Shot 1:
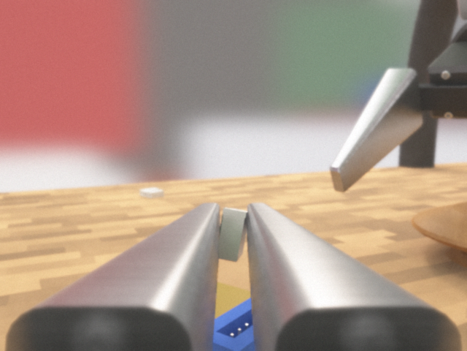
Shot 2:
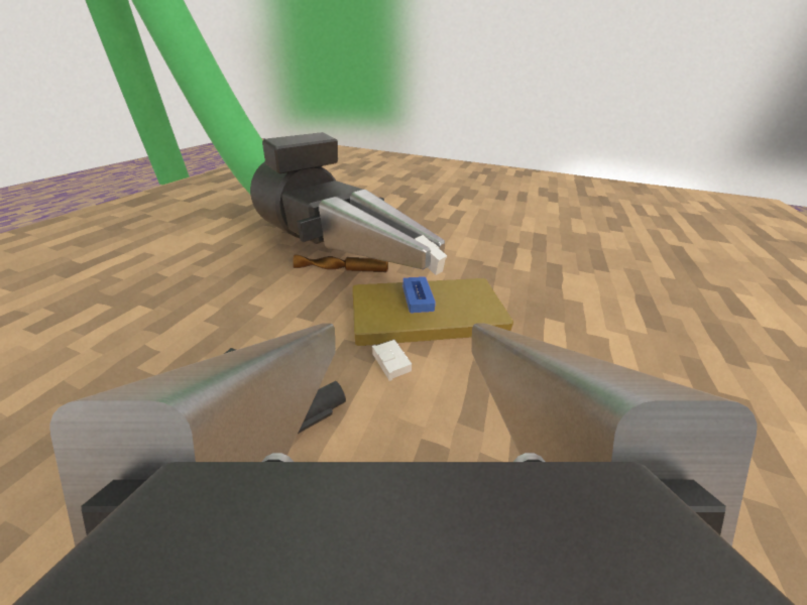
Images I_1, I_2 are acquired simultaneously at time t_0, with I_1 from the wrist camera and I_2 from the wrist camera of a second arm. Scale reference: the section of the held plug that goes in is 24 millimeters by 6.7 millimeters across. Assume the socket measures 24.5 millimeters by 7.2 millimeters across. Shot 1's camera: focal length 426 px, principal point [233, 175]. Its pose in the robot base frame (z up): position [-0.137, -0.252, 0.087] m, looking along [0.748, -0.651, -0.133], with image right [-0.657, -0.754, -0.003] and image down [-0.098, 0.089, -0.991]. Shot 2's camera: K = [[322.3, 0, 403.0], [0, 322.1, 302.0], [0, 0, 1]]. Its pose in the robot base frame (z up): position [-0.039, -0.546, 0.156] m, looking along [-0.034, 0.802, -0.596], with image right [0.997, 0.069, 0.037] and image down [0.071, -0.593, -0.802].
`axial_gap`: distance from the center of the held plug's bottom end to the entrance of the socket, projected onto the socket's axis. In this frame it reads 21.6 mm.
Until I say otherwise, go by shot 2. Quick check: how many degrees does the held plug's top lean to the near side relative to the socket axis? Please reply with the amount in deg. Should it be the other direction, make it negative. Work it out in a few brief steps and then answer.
If it were straight, the held plug would be seen about 61° from end-on
It's seen about 45° from end-on
Its top leans 61 - 45 = 16° to the near side, so its lower end points to the far side
So: 16
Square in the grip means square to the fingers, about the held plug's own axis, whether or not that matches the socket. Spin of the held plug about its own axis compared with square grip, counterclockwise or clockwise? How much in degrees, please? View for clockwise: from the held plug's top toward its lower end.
Clockwise, 6°
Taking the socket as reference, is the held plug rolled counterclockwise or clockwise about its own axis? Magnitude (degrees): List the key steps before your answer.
Across its lower end, its midline runs from [417, 254] to [439, 273]
Matched to the socket, that would run from [425, 252] to [431, 275]
So it's rolled about 30° counterclockwise
So: Counterclockwise, 30°
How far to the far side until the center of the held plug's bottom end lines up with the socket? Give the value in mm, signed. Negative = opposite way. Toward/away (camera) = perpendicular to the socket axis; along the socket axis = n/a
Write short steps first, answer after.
Shot 2: lower end at [428, 263], socket at [418, 289]
Shot 1: lower end at [230, 256], socket at [246, 320]
Let g be the gap along the axis, d the offset away from shot 2's camera, and s the offset to the right in shot 2
s ≈ 5.4 mm
In shot 2 it looks 19.4 mm out along the axis: 0.83 g + 0.56 d - 0.01 s = 19.4
In shot 1 it looks 20.4 mm out along the axis: 0.9 g - 0.29 d + 0.33 s = 20.4
Solving: g = 21.6 mm, d = 2.8 mm
So: -2.8
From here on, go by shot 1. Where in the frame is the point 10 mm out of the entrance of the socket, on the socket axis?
[246, 292]
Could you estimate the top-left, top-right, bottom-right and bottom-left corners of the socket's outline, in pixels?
[215, 331], [257, 304], [274, 309], [233, 338]
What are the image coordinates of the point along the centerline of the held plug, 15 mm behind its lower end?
[238, 212]
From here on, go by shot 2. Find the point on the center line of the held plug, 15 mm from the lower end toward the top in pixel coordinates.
[430, 248]
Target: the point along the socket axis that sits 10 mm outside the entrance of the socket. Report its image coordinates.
[419, 278]
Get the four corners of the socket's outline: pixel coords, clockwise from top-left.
[411, 281], [420, 280], [426, 299], [416, 299]
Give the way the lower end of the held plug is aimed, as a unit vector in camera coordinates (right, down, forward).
[-0.05, 0.61, 0.79]
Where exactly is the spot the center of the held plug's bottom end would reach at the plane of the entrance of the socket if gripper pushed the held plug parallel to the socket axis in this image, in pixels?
[425, 288]
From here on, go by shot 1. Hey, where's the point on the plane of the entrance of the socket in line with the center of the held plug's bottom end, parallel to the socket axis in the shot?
[230, 316]
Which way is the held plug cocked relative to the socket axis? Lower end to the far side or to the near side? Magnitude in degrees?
Near side, 12°
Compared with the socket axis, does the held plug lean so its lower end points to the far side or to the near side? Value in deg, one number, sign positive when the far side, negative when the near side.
-12
